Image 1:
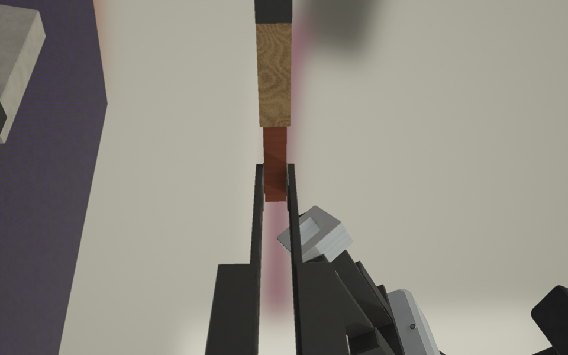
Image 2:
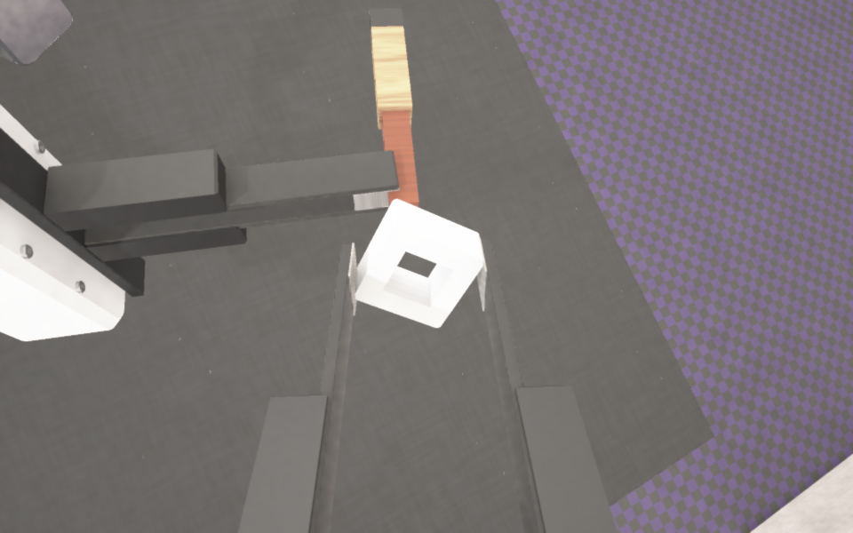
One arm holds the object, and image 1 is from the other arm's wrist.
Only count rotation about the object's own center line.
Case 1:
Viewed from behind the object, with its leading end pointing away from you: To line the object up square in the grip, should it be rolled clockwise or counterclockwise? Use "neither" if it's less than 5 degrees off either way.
counterclockwise
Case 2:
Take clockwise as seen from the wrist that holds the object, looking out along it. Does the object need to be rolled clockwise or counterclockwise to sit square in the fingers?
counterclockwise
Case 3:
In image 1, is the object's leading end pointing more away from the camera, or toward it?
toward
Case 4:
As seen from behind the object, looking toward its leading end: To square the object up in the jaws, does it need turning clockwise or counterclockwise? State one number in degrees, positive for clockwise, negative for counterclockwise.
-28
